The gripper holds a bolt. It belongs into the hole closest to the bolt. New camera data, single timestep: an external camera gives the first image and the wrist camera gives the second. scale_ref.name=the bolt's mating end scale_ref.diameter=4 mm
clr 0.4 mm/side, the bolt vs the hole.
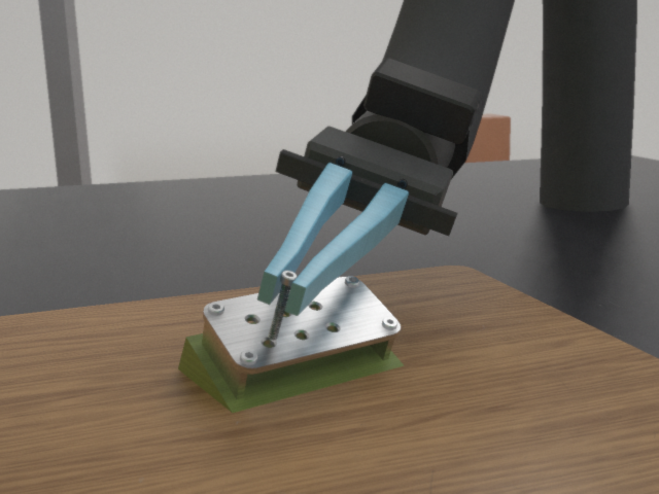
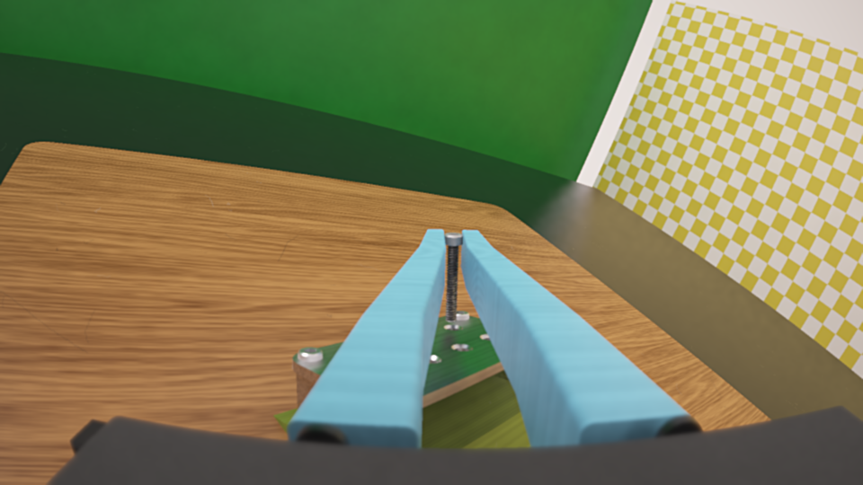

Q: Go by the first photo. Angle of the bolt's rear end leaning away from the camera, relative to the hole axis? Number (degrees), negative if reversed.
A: 5
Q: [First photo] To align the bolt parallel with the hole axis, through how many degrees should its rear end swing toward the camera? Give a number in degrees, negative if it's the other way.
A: 5
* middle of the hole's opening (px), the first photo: [269, 342]
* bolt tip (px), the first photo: [272, 337]
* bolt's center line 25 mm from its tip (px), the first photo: [286, 285]
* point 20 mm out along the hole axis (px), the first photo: [276, 303]
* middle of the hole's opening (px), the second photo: [453, 327]
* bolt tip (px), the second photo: [450, 320]
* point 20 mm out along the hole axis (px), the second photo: [456, 270]
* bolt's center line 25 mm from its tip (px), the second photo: [453, 248]
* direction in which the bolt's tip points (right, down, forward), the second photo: [-0.02, 0.98, 0.21]
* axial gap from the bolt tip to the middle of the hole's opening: 3 mm
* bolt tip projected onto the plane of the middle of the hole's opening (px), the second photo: [450, 327]
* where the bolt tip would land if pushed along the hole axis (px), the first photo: [271, 342]
